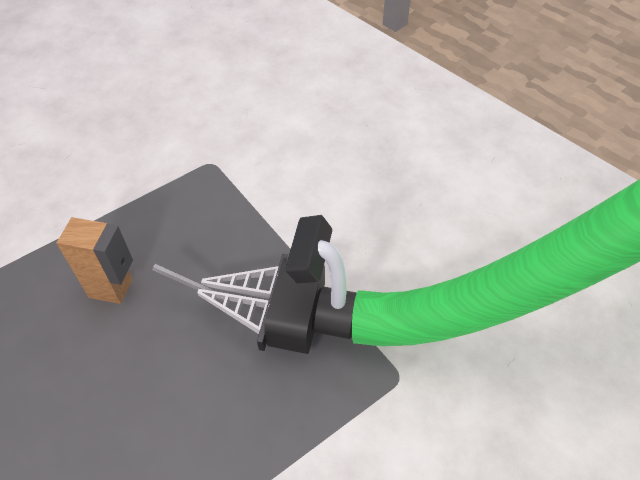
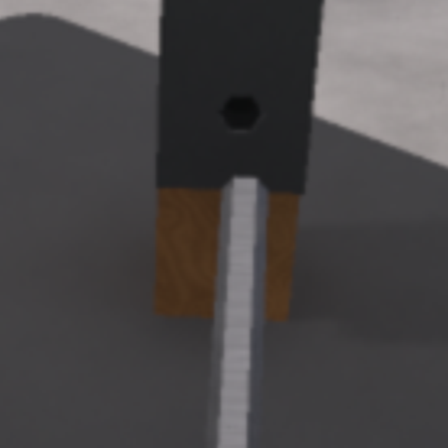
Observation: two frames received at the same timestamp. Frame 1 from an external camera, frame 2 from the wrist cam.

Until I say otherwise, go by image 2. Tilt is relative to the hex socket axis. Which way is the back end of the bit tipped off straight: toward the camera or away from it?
The back end is tipped away from the camera.
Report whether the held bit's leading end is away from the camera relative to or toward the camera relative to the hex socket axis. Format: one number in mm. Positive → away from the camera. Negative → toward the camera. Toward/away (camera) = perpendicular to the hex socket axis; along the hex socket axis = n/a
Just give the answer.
0
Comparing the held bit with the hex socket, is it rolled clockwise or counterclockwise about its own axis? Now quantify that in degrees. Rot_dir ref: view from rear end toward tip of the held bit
counterclockwise, 3°
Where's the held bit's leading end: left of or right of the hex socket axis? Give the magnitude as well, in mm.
0 mm
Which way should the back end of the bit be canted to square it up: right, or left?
It should be canted right.
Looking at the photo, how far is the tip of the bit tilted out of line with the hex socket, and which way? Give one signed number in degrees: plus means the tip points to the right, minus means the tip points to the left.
3°
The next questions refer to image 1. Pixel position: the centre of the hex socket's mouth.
[123, 261]
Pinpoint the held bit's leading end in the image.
[153, 266]
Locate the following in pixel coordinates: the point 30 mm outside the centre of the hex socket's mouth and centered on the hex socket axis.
[151, 266]
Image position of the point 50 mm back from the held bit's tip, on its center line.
[199, 287]
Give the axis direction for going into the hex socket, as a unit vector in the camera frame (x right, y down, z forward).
[-0.98, -0.17, 0.13]
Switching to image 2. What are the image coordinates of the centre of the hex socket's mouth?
[241, 114]
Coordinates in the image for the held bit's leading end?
[245, 187]
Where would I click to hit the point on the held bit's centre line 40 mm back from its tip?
[234, 405]
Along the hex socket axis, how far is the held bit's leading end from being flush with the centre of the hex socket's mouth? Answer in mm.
32 mm
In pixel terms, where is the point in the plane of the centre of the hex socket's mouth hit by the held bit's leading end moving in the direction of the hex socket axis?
[243, 112]
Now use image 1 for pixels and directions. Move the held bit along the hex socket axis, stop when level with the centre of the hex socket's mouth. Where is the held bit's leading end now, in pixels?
[123, 261]
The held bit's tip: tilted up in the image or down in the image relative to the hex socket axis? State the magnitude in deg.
up, 14°
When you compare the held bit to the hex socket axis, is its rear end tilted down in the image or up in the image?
down
